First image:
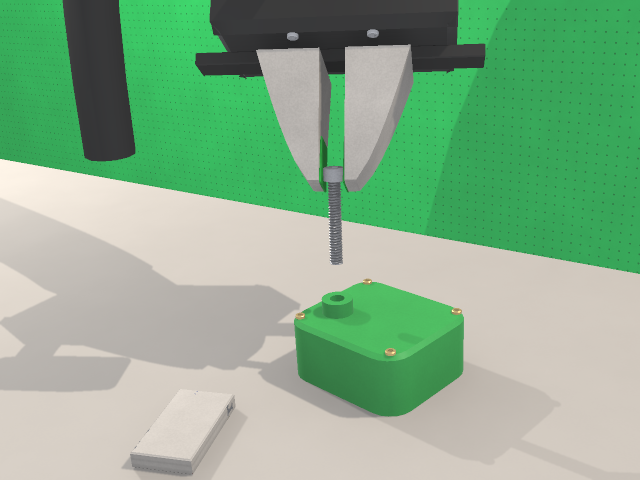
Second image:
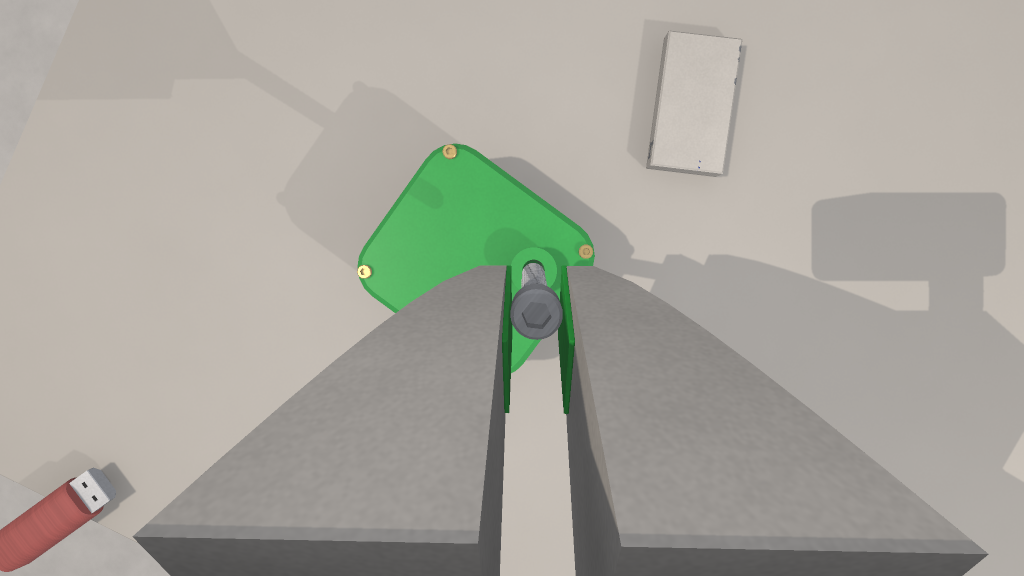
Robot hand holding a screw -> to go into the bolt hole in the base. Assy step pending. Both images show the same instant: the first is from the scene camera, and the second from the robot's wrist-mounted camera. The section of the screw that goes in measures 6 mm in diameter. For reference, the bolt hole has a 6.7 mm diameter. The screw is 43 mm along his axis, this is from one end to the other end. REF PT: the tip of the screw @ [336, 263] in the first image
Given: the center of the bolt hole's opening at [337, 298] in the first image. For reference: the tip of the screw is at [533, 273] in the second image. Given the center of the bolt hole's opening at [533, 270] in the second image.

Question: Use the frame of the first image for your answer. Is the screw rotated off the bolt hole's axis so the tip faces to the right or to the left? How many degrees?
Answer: 2 degrees left

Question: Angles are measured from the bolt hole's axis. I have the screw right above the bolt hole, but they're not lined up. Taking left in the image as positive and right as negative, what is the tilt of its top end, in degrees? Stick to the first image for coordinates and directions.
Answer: -2°

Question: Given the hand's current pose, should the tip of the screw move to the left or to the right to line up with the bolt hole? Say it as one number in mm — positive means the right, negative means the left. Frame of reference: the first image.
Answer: -0.5
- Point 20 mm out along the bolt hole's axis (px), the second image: [535, 271]
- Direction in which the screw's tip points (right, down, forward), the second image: [0.03, -0.20, 0.98]
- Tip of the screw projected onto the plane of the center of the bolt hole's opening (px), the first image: [338, 297]

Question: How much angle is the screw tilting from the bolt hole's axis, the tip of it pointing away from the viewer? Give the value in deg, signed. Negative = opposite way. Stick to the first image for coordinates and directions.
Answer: -9

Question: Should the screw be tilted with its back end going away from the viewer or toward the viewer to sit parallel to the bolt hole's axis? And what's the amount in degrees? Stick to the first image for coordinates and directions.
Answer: 9 degrees toward
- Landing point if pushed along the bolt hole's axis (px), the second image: [532, 272]
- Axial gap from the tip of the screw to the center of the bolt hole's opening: 16.8 mm
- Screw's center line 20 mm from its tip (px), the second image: [534, 289]
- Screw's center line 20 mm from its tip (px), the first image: [335, 219]
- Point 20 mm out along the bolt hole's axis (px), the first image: [335, 257]
